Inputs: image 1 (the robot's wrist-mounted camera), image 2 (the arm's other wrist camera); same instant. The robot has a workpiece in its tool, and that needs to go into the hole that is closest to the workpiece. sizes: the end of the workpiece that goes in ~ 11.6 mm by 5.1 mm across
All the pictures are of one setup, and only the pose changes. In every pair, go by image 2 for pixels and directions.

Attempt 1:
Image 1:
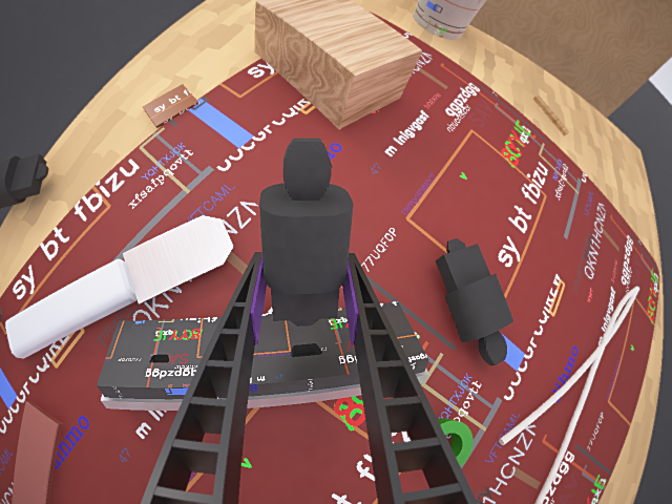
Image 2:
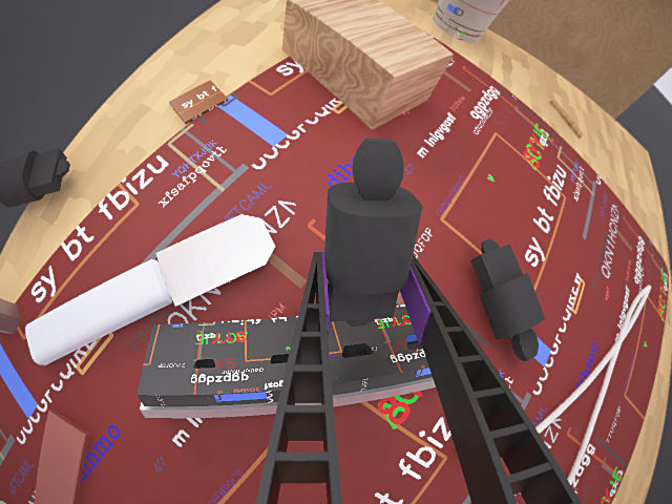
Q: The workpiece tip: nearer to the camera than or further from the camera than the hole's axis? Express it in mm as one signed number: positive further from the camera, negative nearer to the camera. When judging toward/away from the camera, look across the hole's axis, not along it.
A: 3.2
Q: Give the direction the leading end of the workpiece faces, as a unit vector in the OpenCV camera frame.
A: [-0.06, 0.85, 0.53]

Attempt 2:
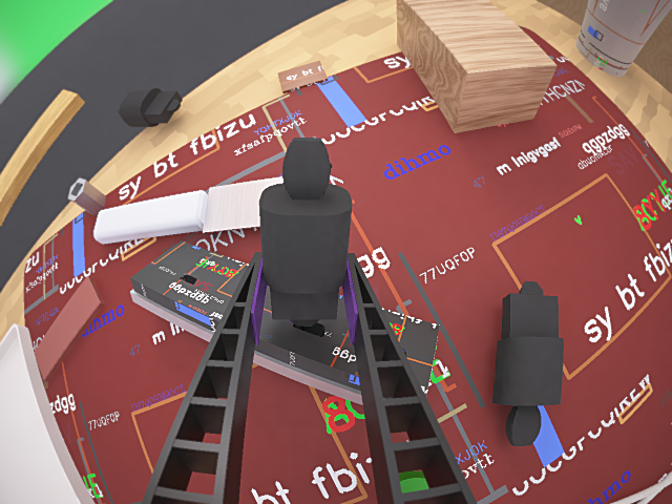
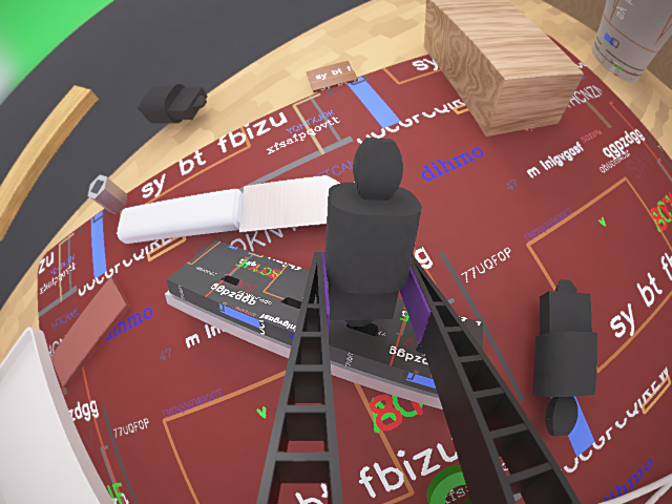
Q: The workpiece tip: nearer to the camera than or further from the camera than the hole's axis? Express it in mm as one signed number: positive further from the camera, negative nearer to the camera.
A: 0.4
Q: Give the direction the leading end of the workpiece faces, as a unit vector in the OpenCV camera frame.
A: [-0.06, 0.85, 0.52]

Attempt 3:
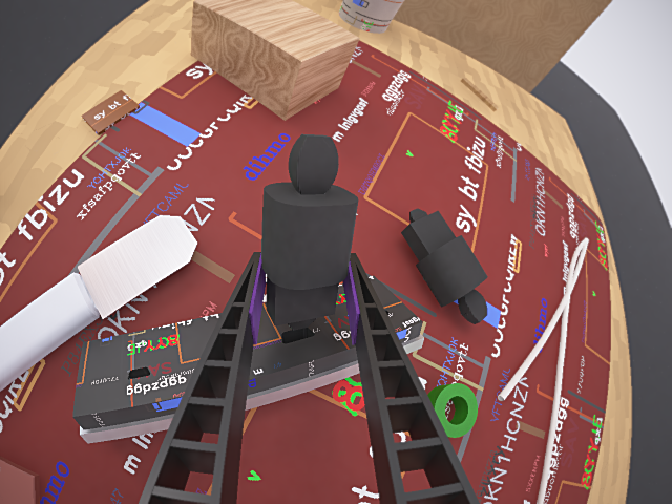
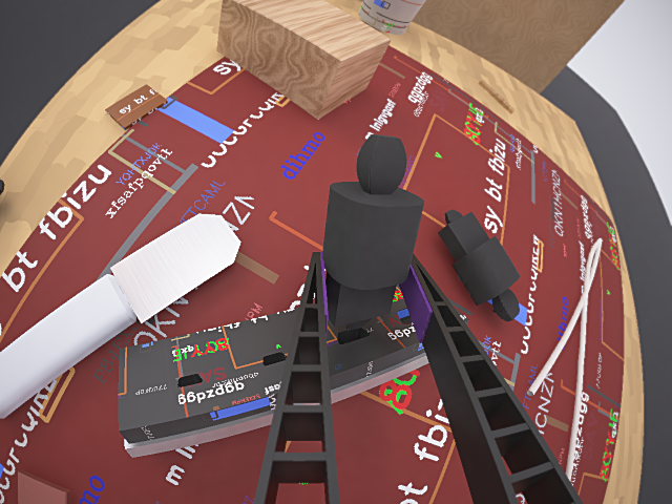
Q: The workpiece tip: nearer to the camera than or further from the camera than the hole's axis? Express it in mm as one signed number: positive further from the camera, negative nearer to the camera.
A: 3.1
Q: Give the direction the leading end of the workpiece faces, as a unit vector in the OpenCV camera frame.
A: [-0.12, 0.90, 0.43]

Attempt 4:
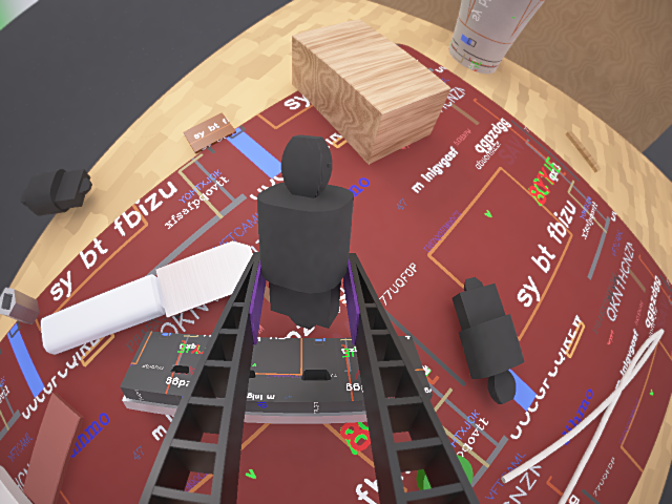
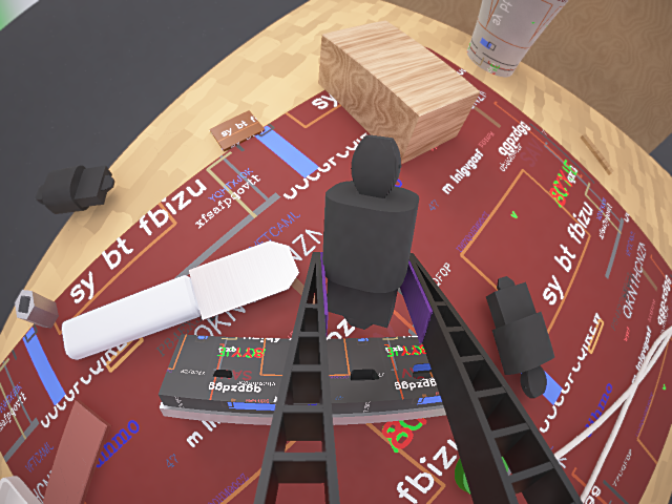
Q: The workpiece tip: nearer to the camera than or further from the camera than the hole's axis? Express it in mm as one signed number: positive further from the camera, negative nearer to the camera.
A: 1.1
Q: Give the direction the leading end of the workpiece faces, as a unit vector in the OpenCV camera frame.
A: [-0.06, 0.88, 0.47]

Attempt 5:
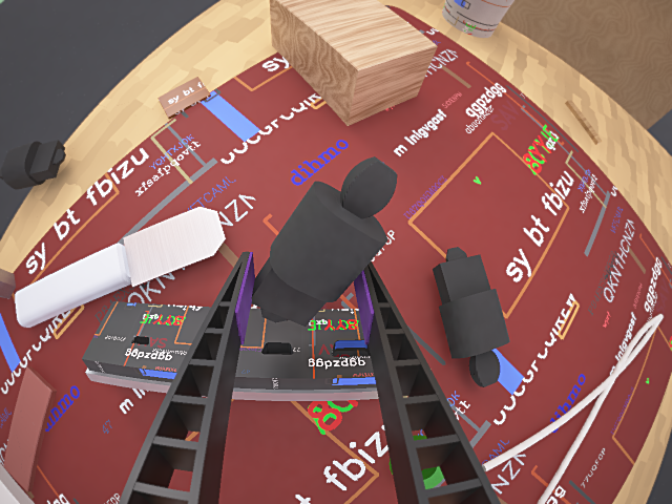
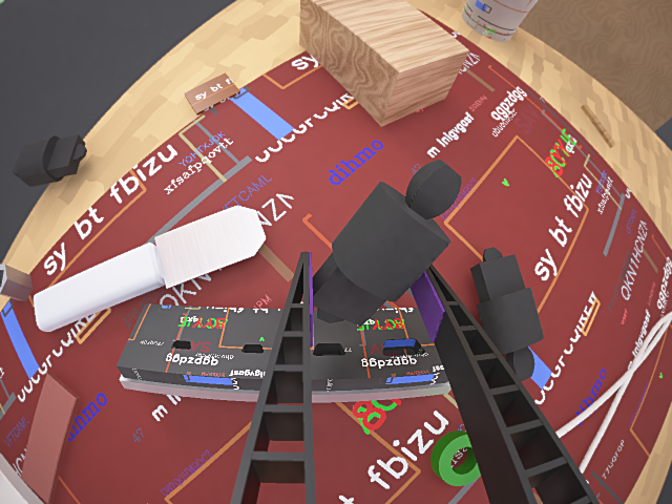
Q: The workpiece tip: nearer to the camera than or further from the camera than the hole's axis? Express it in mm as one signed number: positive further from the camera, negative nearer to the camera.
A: 2.8
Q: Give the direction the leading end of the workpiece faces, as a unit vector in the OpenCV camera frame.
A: [-0.58, 0.73, 0.38]

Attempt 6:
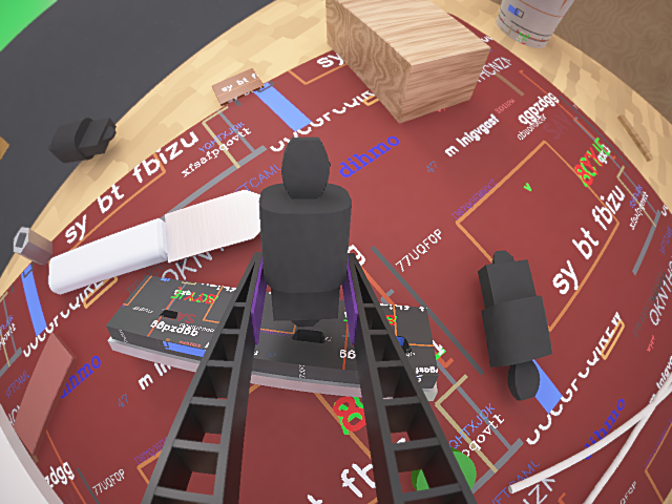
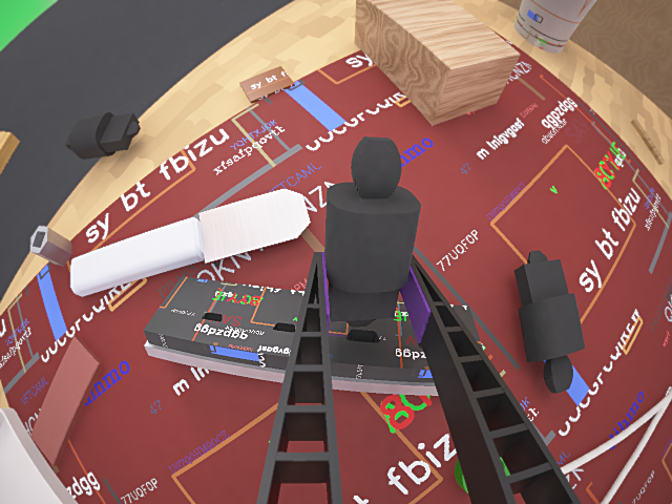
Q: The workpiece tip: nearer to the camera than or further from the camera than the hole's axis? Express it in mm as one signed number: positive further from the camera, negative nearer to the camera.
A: 3.1
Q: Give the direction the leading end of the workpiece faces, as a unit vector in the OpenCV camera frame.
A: [-0.05, 0.86, 0.51]
